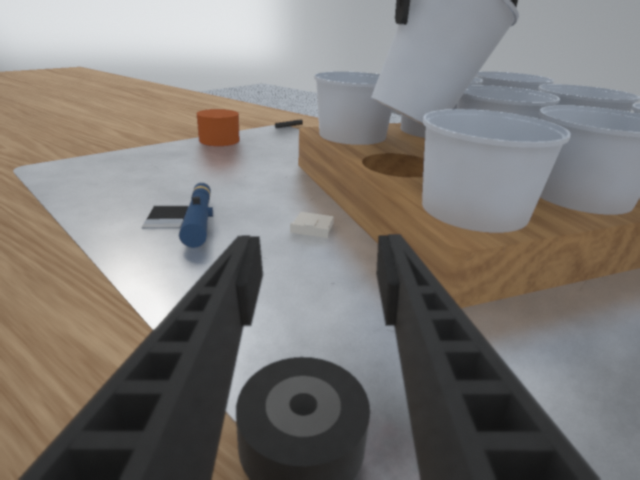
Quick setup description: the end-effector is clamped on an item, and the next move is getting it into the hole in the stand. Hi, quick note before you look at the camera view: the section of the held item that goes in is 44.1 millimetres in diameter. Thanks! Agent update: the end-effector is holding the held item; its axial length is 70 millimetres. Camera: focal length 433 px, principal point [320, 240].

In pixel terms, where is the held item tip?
[404, 114]
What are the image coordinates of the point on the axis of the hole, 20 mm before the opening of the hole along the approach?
[404, 132]
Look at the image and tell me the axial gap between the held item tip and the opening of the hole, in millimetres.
30 mm
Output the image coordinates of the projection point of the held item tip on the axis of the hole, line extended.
[406, 115]
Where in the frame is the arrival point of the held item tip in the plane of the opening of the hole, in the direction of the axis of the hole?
[397, 163]
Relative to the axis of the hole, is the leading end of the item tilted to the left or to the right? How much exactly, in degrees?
Left, 21°
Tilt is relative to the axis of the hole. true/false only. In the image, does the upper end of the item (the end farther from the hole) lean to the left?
false
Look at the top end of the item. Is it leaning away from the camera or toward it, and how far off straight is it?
Away from the camera, 13 degrees
